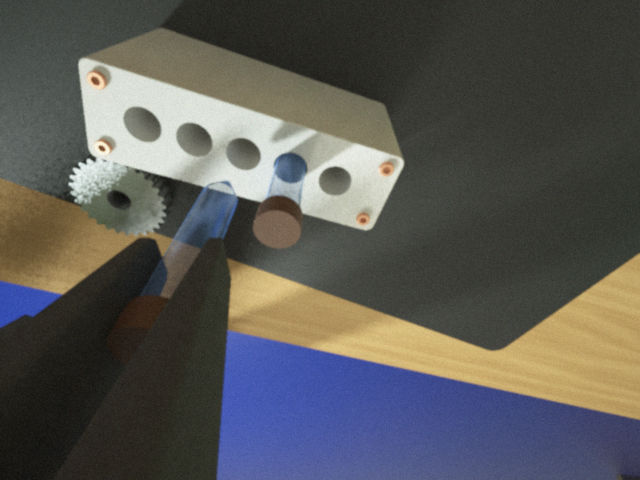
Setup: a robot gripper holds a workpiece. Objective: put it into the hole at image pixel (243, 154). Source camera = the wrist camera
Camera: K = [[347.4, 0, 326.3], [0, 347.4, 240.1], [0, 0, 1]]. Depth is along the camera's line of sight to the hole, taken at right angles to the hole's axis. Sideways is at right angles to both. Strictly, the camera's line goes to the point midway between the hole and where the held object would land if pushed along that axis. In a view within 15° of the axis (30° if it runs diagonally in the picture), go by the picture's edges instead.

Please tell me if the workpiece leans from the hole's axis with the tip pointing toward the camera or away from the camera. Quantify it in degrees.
away, 3 deg
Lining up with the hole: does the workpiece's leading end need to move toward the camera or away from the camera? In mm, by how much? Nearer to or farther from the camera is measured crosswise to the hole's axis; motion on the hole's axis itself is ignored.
toward, 6.7 mm
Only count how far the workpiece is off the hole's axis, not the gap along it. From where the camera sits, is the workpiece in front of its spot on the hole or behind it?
behind
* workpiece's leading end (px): (227, 183)
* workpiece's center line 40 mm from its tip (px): (189, 260)
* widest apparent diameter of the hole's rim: 37 px
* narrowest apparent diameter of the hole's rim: 31 px
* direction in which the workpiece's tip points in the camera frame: [0.00, -0.60, 0.80]
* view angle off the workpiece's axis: 31 deg
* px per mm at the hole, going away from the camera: 2.5
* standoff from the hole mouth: 10.9 mm
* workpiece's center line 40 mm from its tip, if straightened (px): (187, 265)
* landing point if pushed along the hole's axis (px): (234, 168)
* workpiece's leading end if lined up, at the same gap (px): (236, 169)
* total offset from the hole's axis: 6.8 mm
